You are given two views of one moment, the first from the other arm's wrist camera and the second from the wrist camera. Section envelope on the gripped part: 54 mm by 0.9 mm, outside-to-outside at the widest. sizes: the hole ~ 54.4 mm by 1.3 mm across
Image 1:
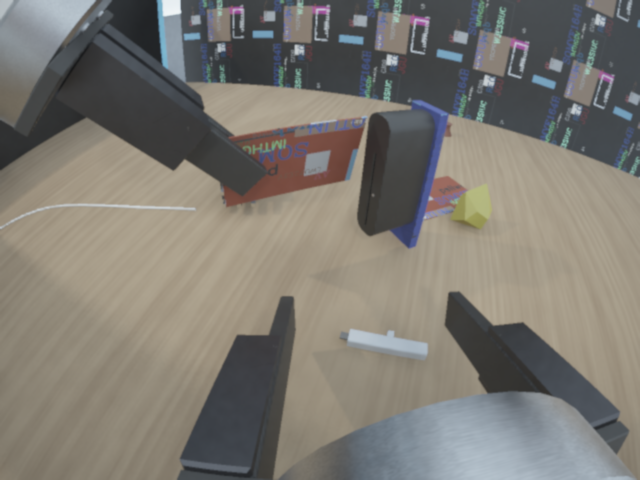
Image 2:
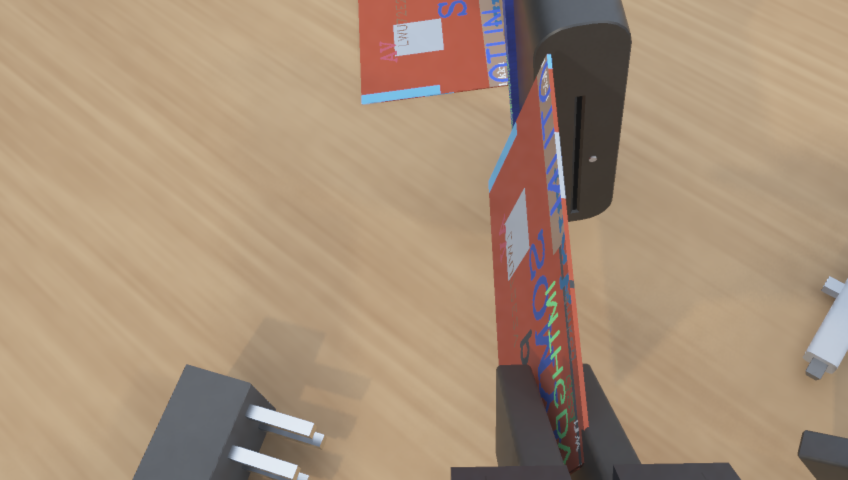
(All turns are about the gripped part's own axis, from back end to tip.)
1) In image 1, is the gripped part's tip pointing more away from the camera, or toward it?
Away
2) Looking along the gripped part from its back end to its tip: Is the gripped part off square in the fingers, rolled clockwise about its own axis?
Yes
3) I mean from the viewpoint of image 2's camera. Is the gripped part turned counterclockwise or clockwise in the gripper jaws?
Clockwise
